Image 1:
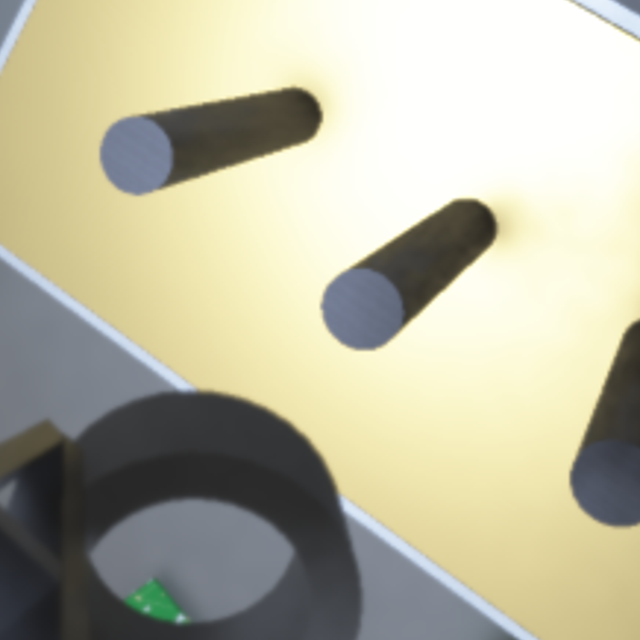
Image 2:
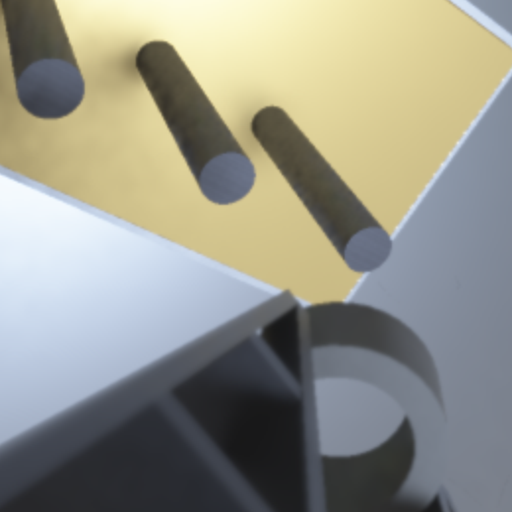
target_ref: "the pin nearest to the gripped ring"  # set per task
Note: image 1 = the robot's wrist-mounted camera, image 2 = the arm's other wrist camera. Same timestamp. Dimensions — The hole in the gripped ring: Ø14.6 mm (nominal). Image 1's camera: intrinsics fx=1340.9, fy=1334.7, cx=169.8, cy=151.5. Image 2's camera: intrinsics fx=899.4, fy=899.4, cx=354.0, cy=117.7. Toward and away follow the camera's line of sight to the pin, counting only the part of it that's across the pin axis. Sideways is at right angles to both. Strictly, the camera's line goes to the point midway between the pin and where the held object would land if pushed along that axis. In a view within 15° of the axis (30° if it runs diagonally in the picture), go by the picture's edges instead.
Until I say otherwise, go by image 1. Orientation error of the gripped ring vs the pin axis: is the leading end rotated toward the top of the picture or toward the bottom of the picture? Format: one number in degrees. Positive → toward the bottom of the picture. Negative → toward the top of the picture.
-7
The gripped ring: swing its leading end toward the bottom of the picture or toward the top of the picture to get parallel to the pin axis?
Down
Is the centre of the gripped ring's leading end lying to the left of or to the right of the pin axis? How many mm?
Right, 4 mm
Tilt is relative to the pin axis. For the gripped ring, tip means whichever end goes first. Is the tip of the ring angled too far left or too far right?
Too far left
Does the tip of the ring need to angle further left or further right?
Further right
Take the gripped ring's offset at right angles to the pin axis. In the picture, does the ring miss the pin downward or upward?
It misses downward in the picture.
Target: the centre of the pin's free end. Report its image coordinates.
(361, 309)
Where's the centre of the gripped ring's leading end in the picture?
(191, 528)
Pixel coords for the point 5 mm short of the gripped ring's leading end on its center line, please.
(192, 567)
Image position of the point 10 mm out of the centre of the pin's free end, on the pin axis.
(335, 330)
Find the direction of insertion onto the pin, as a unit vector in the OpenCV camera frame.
[0.40, -0.10, 0.91]
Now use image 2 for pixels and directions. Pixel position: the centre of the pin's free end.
(227, 178)
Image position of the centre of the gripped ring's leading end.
(338, 393)
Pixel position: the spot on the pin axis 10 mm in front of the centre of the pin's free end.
(245, 207)
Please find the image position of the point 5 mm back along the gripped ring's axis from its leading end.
(338, 421)
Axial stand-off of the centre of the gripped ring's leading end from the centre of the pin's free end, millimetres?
57 mm
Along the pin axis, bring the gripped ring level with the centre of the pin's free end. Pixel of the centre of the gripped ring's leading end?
(207, 163)
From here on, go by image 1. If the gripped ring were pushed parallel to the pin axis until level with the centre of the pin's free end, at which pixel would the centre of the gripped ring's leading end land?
(392, 339)
